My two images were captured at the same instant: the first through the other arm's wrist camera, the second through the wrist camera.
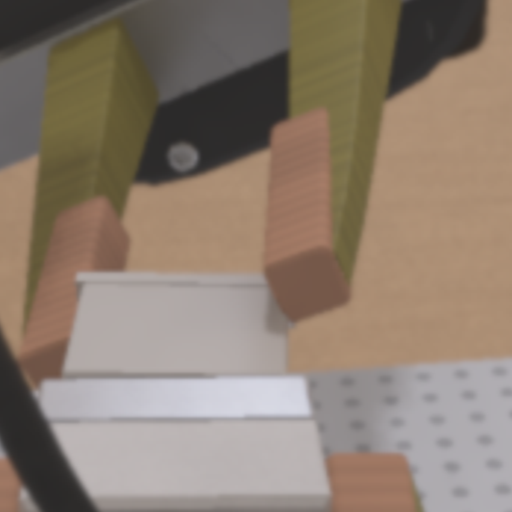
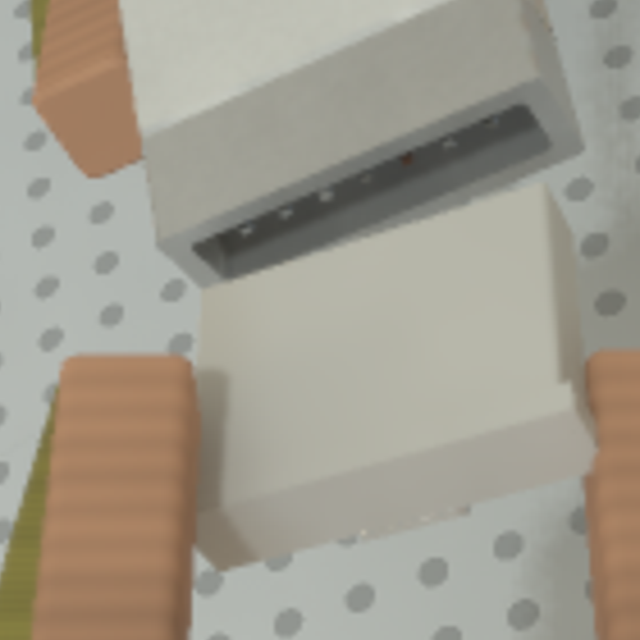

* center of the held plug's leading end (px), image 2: (384, 261)
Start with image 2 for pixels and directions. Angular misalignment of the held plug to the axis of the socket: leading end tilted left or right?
right
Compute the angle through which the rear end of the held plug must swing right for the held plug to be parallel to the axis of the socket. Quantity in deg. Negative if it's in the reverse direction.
9
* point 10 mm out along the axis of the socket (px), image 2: (398, 324)
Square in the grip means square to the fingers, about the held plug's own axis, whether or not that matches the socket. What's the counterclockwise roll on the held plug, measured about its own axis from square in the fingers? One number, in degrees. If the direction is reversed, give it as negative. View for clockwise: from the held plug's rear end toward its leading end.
24
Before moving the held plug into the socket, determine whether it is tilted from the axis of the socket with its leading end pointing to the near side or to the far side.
far side
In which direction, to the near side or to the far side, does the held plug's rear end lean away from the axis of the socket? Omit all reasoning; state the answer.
near side
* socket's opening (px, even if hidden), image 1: (174, 418)
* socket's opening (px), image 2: (370, 197)
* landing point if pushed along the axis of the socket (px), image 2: (370, 197)
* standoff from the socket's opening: 5.2 mm
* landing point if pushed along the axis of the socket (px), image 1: (174, 417)
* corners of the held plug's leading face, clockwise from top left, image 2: (198, 287), (545, 177), (575, 234), (237, 338)
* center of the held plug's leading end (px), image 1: (174, 395)
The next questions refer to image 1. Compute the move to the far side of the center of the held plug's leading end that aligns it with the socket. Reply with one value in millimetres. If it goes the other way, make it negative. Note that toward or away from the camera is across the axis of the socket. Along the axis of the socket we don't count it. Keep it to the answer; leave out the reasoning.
0.0
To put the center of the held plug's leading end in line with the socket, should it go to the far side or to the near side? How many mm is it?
0.0 mm
